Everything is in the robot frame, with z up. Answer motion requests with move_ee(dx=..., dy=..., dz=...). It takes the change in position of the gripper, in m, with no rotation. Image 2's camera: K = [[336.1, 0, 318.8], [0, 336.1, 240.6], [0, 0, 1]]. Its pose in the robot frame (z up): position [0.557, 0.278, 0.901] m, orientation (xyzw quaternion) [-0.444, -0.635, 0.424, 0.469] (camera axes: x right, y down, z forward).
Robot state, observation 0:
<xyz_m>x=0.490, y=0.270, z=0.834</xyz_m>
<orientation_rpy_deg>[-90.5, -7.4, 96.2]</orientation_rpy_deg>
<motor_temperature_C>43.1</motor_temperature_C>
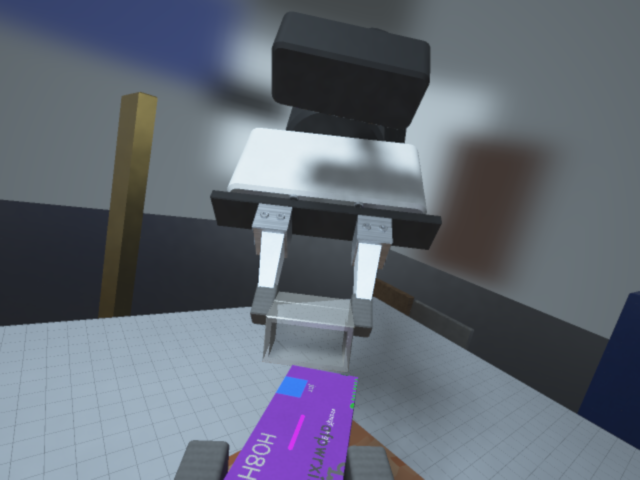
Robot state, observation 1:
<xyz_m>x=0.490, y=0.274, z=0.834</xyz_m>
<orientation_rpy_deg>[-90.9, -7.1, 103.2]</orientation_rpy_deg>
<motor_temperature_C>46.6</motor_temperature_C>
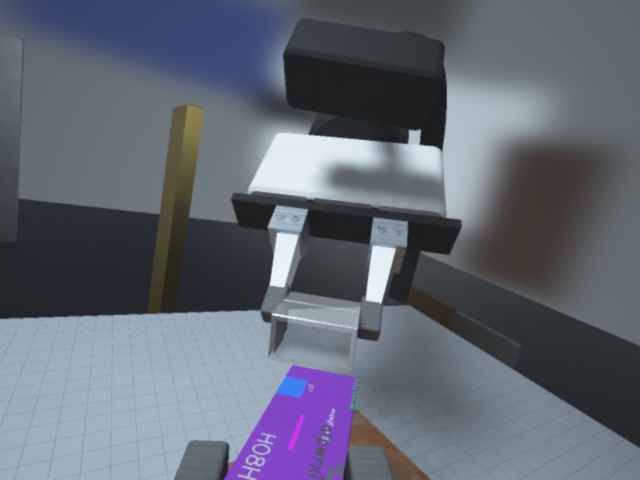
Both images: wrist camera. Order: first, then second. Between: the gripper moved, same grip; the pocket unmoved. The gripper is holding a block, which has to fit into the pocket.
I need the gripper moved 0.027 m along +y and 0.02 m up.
move_ee(dx=0.000, dy=0.027, dz=0.020)
